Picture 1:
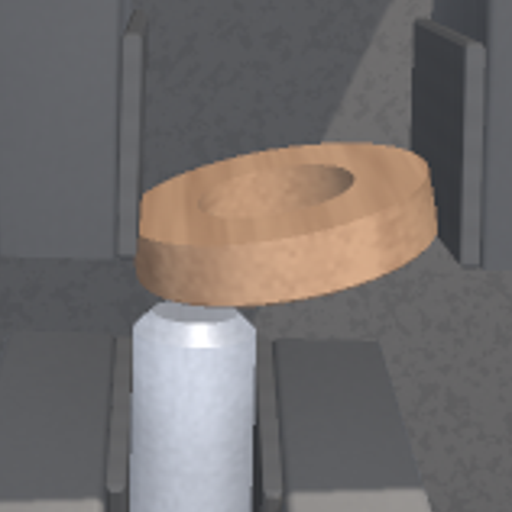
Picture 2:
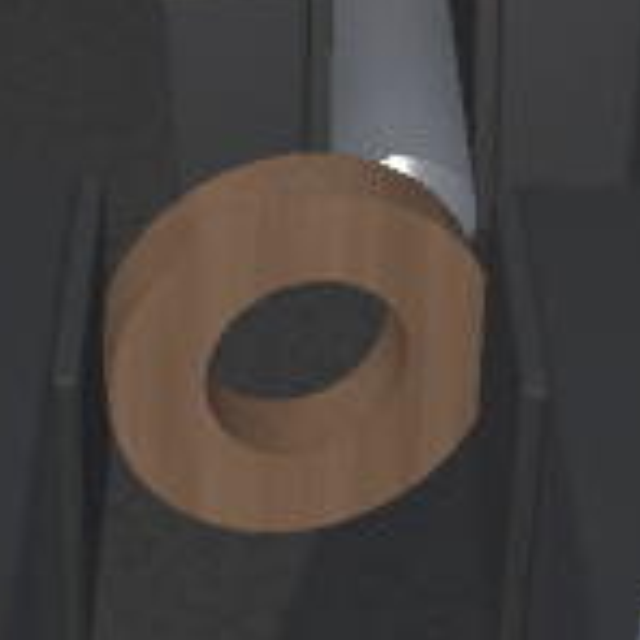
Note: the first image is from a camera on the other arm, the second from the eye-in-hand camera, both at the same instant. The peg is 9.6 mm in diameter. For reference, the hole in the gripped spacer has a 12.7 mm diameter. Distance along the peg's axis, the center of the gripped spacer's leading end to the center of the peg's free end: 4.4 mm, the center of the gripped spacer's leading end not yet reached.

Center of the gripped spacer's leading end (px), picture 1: (286, 248)
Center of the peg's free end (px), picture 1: (195, 311)
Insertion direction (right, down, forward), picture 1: [-0.03, 1.00, 0.01]
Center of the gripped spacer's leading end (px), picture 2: (291, 317)
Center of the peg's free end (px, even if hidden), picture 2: (404, 231)
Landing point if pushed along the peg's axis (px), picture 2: (290, 267)
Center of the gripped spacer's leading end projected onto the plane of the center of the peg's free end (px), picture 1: (284, 302)
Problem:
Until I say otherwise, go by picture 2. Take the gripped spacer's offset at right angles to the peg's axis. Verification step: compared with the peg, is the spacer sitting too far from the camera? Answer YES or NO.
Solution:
YES
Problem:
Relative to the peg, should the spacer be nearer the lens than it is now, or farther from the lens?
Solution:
Nearer
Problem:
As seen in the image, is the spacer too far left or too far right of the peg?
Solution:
Too far left
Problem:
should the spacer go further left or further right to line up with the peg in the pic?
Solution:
further right
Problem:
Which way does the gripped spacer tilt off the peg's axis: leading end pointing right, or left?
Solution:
Left
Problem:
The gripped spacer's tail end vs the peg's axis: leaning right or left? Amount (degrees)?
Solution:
Right, 12°
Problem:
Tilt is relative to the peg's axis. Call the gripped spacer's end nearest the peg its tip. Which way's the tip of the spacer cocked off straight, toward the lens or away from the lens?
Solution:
Away
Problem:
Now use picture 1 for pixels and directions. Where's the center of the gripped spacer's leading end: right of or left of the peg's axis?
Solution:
Right
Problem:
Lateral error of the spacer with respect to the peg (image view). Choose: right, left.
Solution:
Right
